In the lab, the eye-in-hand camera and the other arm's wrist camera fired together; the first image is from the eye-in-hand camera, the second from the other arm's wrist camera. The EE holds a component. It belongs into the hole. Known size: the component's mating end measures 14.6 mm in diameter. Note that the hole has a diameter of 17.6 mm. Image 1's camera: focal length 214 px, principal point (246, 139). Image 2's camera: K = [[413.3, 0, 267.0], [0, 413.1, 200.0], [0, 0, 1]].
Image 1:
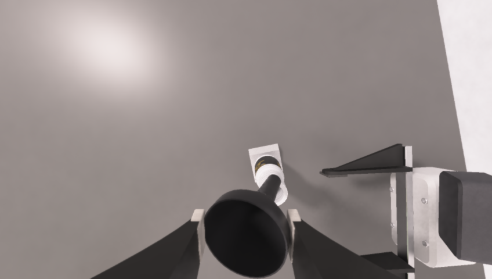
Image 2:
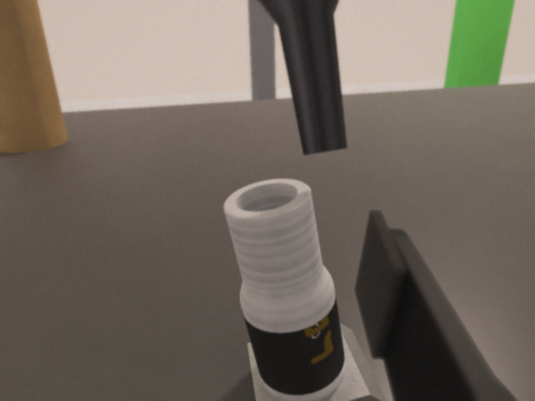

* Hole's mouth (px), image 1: (273, 194)
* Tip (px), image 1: (274, 181)
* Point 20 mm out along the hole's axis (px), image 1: (277, 207)
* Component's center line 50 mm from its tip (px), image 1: (255, 215)
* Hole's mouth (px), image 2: (266, 196)
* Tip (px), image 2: (325, 151)
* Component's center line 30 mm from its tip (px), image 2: (308, 37)
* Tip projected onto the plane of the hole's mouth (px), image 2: (329, 184)
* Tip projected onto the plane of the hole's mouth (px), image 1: (272, 176)
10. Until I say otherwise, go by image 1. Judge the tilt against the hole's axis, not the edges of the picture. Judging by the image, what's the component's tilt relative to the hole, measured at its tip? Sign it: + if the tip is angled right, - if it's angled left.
20°
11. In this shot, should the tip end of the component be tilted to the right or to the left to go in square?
It should be tilted to the left.
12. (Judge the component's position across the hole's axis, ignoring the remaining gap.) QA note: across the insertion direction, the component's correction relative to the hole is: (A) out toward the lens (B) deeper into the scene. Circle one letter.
B
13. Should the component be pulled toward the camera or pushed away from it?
pushed
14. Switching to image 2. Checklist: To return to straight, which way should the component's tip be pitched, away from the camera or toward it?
The tip should be pitched 20° away from the camera.
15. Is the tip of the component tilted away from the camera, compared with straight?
No
